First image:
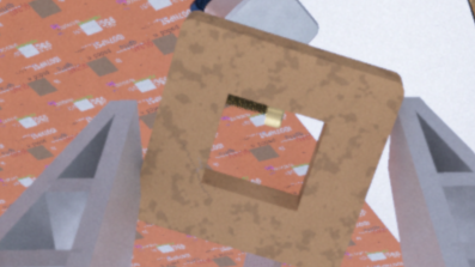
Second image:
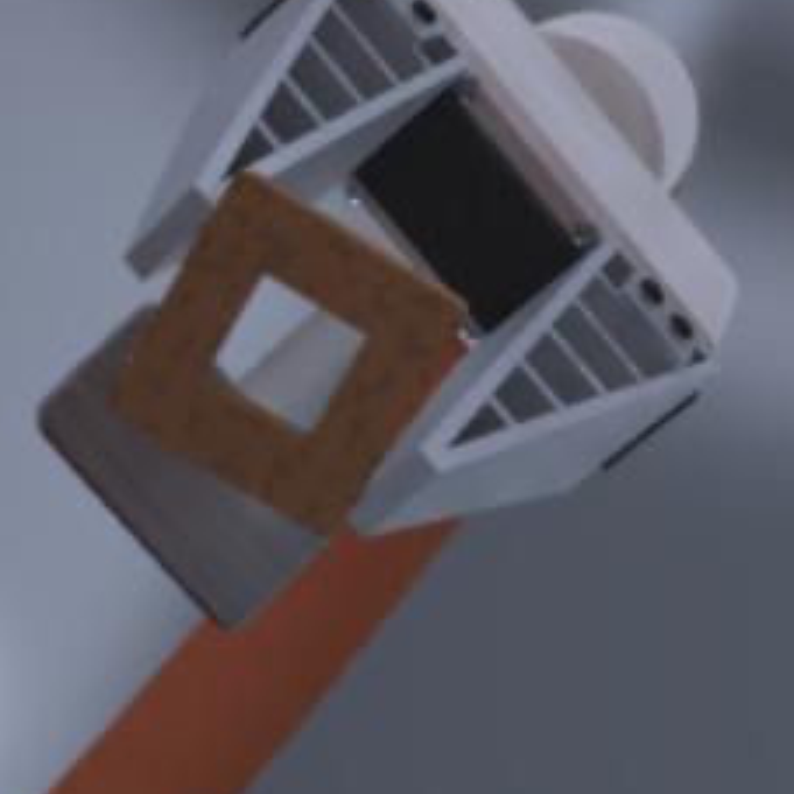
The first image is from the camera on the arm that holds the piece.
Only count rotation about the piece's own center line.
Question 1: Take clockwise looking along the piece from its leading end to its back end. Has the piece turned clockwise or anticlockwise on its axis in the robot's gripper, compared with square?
Anticlockwise
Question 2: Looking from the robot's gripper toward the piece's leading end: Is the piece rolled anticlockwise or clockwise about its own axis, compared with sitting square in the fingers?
Clockwise
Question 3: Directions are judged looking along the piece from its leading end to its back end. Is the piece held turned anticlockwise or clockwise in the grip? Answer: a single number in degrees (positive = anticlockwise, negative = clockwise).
17
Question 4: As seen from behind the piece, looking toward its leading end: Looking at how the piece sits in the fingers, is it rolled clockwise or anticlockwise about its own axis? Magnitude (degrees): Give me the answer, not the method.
Clockwise, 17 deg
